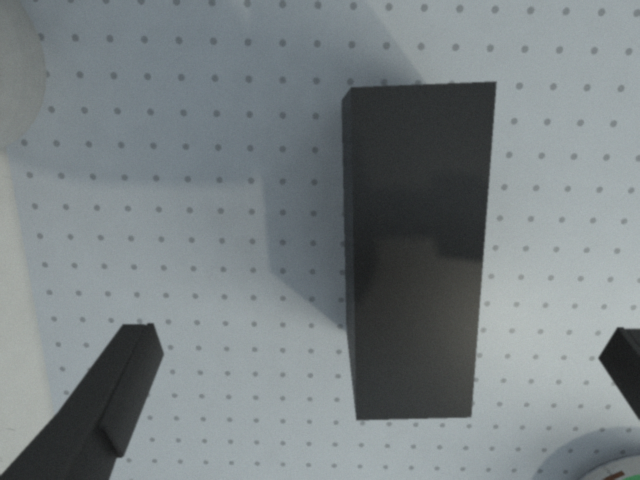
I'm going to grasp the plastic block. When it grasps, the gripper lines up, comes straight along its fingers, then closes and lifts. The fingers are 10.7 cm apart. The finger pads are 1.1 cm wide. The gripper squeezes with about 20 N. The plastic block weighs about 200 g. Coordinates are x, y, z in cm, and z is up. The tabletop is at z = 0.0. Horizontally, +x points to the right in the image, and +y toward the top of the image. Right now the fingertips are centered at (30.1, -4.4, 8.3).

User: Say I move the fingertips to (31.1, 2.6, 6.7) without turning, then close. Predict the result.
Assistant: The fingers miss it, and close on air.

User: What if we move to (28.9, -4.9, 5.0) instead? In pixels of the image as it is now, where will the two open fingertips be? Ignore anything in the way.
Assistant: (163, 301) and (495, 304)

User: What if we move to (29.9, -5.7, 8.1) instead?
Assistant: (159, 379) and (579, 383)
